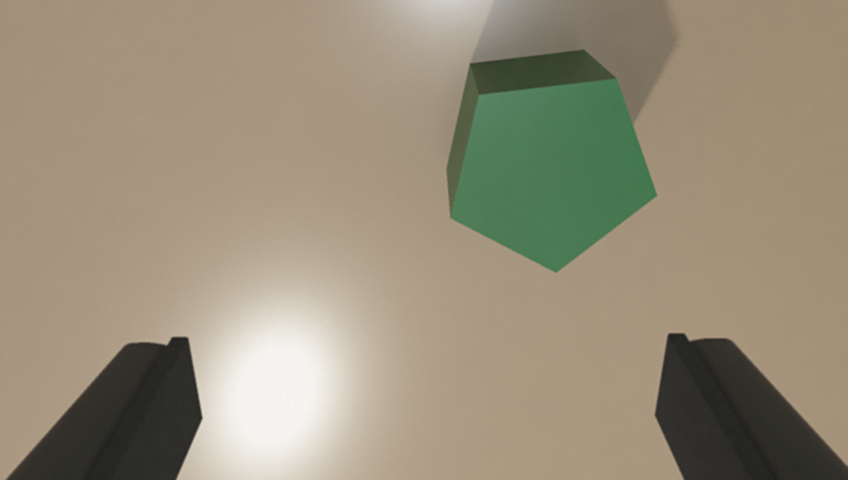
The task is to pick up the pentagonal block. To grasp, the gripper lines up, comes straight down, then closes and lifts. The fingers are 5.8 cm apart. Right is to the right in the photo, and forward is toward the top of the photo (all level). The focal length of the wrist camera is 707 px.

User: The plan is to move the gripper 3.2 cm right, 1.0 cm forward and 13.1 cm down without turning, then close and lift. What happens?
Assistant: It's held firmly, and lifts cleanly.

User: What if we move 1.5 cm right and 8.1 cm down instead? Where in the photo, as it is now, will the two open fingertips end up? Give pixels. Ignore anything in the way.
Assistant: (365, 164) and (617, 162)

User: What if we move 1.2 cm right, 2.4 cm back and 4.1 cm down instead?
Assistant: (340, 350) and (641, 347)
